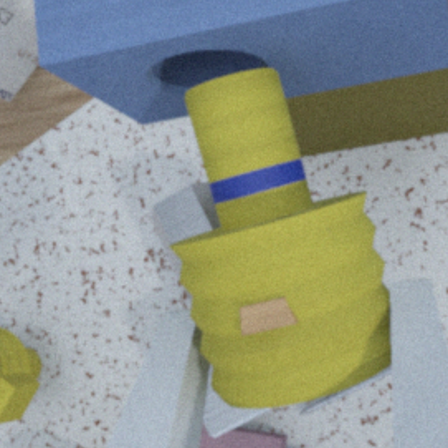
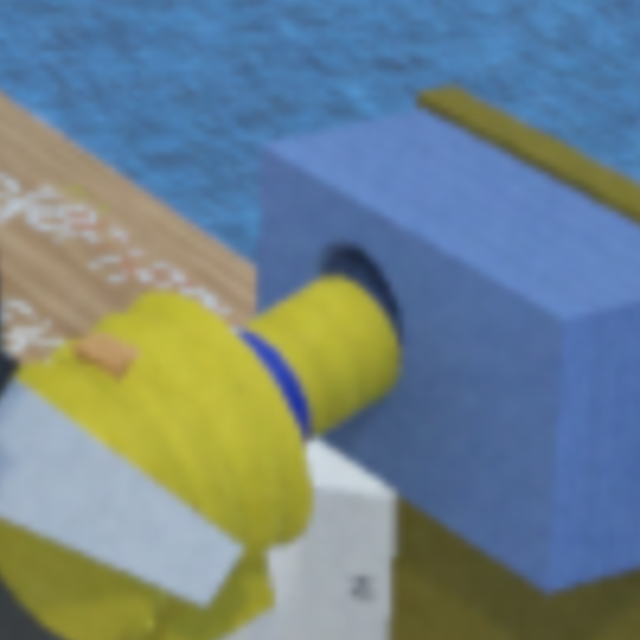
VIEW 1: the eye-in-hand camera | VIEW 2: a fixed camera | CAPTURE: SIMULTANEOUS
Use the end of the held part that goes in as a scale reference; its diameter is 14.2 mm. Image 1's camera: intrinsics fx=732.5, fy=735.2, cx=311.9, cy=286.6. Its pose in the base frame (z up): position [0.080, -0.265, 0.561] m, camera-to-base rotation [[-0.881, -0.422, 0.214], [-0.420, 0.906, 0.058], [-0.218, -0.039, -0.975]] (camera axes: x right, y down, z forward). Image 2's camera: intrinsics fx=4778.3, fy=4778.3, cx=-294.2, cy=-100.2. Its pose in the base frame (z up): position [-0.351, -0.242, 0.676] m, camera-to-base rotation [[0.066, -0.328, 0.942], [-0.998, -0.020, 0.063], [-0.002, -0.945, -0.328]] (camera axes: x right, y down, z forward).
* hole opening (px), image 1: [208, 74]
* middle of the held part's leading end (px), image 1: [230, 82]
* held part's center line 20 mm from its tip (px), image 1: [267, 215]
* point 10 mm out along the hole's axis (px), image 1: [215, 140]
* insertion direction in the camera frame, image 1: [-0.11, -0.99, 0.07]
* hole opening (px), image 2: [354, 321]
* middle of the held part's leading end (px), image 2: [358, 333]
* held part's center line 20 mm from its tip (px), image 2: [219, 418]
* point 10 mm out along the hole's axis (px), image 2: [278, 339]
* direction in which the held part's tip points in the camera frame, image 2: [0.80, -0.41, 0.44]
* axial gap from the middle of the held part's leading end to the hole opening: 1.9 mm
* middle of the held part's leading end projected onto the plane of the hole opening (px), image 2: [372, 330]
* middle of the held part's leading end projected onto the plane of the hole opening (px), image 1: [228, 69]
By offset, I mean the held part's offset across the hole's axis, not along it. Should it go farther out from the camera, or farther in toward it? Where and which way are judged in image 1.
Farther out from the camera, 1.3 mm.
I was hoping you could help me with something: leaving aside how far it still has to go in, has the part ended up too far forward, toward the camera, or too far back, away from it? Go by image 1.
forward
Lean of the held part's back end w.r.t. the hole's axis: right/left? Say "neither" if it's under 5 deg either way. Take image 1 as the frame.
right
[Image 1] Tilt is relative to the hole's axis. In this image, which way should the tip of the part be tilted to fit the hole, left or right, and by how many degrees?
Right, 10 degrees
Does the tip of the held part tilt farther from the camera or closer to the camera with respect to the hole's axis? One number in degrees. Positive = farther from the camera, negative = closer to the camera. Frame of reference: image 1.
-12
